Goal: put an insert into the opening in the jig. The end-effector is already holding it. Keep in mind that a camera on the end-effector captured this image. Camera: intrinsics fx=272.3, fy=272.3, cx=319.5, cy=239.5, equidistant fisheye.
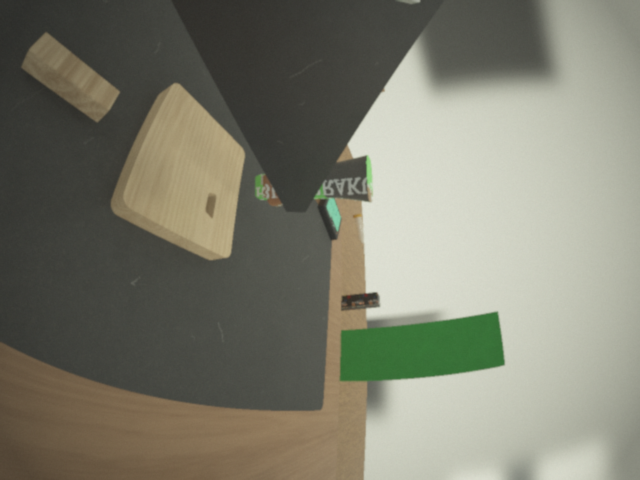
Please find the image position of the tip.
[258, 186]
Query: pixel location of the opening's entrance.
[210, 204]
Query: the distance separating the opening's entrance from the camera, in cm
13.9 cm
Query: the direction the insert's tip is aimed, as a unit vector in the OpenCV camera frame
[-0.95, 0.00, 0.30]
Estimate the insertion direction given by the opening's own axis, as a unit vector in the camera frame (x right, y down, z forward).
[-0.93, 0.16, 0.34]
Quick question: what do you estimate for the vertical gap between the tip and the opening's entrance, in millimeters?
22.9 mm
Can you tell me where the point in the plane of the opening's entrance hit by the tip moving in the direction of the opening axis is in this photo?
[222, 197]
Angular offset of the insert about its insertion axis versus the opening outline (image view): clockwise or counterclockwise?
counterclockwise
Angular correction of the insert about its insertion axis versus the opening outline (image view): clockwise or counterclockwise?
clockwise
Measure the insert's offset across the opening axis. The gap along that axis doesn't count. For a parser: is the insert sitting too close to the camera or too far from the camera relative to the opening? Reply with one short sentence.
It is too far from the camera.
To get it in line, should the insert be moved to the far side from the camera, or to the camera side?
To the camera side, 10.8 mm.
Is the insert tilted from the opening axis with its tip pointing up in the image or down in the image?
Up
